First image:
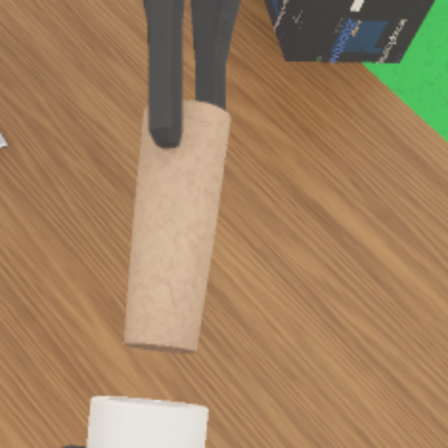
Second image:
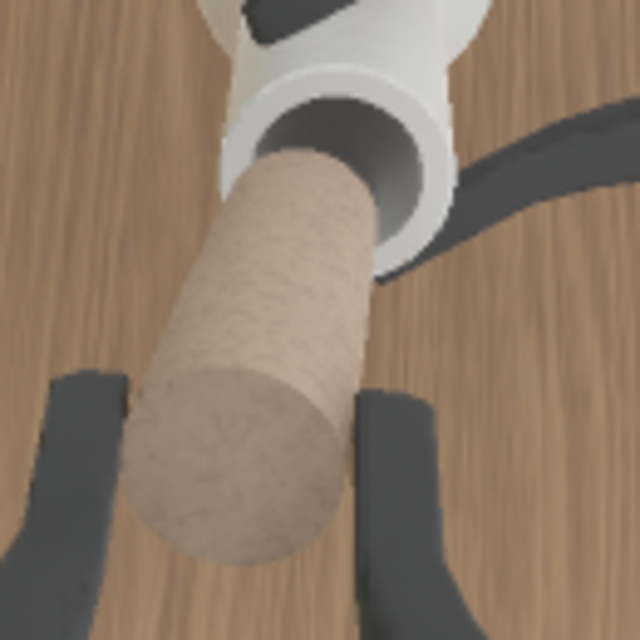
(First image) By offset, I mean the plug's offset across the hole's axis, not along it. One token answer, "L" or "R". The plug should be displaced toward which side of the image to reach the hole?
L
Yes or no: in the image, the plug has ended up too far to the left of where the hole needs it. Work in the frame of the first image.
No
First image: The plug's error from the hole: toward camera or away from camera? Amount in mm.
Away from camera, 2.6 mm.
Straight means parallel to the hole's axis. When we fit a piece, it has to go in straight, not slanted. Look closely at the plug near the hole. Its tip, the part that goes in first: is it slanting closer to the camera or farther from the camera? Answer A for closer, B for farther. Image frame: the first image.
A
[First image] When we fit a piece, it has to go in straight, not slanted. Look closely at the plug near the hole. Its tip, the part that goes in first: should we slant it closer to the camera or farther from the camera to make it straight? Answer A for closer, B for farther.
B
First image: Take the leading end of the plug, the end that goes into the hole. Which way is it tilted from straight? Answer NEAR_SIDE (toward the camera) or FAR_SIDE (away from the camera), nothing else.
NEAR_SIDE
